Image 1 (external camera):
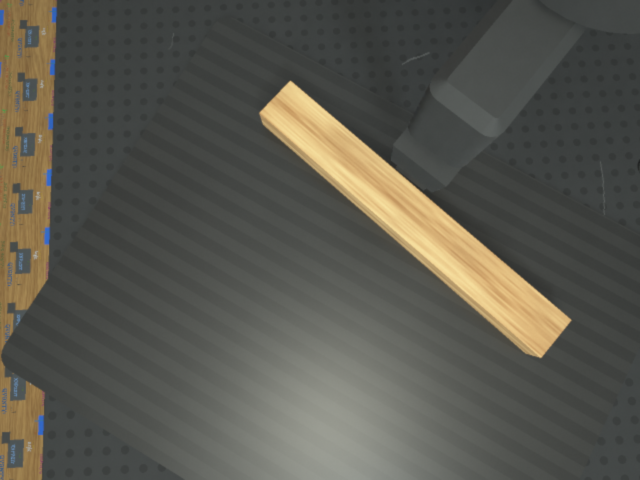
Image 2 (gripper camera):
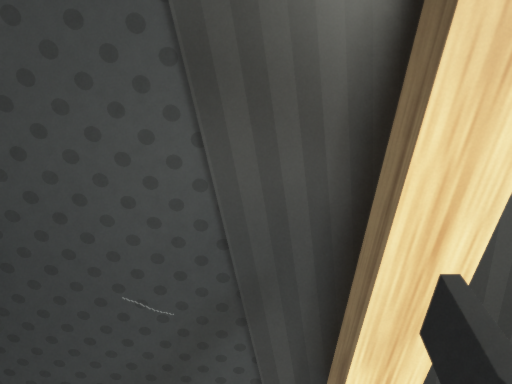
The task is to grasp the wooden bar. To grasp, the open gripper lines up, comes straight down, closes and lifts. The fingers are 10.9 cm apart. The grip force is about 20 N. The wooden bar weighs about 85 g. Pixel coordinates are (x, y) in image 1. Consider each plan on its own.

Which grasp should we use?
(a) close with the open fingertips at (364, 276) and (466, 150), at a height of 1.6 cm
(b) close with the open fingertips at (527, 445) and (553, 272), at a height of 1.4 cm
(a)

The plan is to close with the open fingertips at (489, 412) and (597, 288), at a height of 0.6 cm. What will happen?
It's held firmly, and lifts cleanly.

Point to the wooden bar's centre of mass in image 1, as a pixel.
(407, 215)

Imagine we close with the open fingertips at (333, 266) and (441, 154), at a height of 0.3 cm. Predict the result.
It's held firmly, and lifts cleanly.

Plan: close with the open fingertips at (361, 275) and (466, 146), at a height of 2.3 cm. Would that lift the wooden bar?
No

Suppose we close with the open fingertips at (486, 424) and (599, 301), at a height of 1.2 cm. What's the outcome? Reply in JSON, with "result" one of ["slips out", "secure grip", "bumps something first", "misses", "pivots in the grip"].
{"result": "secure grip"}

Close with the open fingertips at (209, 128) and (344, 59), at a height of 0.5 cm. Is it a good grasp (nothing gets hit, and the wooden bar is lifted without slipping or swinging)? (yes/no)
no

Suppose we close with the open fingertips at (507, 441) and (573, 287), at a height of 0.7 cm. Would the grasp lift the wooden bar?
No

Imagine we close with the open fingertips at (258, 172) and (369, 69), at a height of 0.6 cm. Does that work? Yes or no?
Yes

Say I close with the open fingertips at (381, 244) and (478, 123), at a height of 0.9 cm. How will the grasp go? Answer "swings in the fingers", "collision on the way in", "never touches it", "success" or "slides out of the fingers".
success
